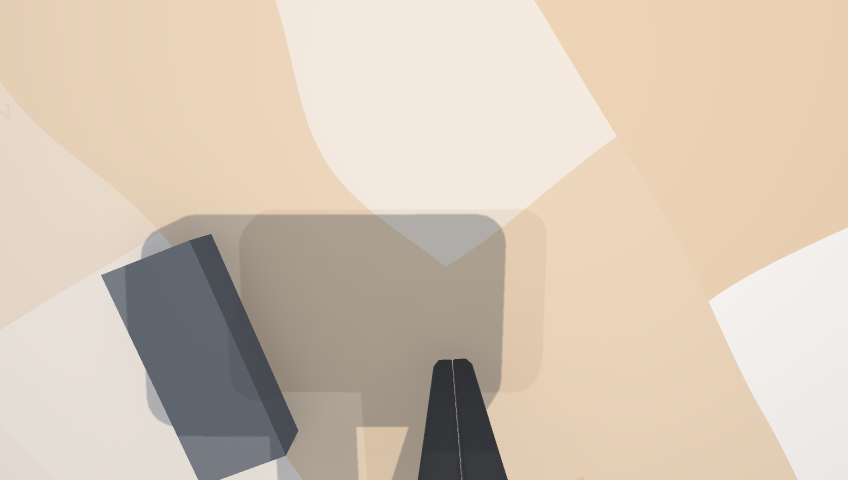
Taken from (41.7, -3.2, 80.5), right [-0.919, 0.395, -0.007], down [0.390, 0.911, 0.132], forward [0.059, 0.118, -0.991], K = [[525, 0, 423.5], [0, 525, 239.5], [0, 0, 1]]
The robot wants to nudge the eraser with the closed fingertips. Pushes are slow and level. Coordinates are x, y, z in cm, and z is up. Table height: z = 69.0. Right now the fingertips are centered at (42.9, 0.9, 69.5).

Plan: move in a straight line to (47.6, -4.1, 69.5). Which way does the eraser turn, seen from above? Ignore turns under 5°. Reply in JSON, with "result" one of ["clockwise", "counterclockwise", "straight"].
{"result": "counterclockwise"}
